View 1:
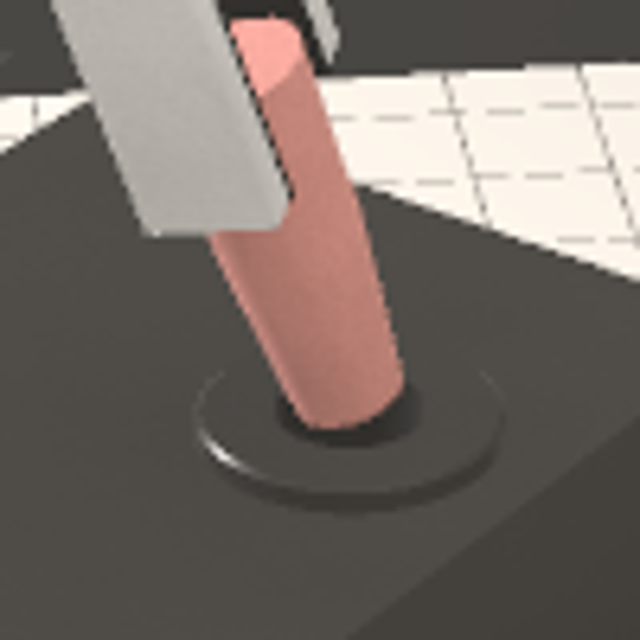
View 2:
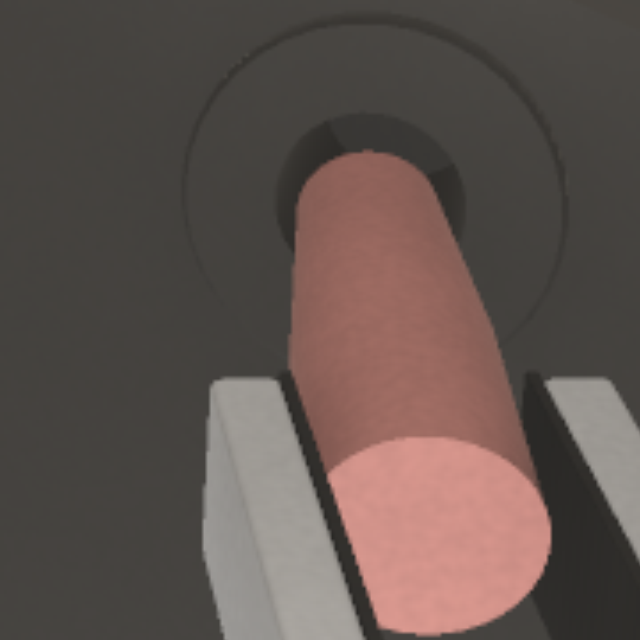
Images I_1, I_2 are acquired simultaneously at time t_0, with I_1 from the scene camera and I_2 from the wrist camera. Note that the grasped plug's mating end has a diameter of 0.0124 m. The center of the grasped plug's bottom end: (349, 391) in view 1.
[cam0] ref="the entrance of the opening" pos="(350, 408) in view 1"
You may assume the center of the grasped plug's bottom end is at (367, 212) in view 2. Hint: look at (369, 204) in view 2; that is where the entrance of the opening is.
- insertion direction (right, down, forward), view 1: [-0.03, 0.92, 0.38]
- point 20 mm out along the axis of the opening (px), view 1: (352, 196)
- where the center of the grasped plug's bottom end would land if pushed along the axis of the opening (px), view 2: (369, 206)
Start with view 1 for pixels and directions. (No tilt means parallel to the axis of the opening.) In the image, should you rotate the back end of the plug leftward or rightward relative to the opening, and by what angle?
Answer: Rightward, 17°
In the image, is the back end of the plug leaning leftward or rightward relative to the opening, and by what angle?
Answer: Leftward, 17°
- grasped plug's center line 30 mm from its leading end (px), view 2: (416, 489)
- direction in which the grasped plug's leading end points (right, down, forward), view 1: [0.27, 0.84, 0.48]
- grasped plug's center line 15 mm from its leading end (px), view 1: (295, 250)
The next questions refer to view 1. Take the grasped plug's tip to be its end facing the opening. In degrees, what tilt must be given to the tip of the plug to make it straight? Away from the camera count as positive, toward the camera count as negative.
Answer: -7°
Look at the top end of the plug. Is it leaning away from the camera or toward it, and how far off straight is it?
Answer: Toward the camera, 7 degrees
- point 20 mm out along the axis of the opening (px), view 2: (342, 287)
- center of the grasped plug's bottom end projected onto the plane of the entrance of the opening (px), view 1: (349, 408)
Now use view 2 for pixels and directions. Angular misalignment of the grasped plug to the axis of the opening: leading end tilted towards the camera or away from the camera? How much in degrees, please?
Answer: towards, 13°
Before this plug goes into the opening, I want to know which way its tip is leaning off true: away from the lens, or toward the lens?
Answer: Toward the lens
